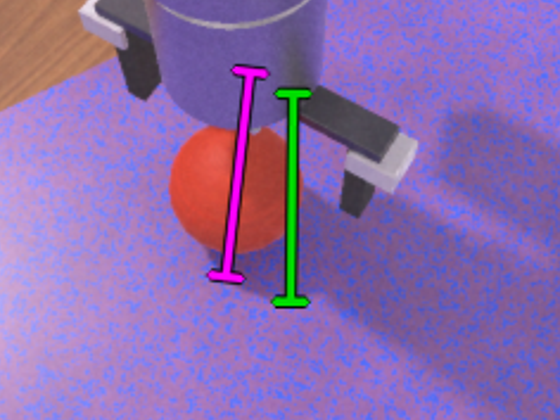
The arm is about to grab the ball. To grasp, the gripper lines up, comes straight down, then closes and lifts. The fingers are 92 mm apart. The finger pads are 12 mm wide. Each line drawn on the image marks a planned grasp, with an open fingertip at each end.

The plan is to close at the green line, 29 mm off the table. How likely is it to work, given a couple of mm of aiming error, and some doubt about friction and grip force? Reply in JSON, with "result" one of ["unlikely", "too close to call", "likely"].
{"result": "unlikely"}
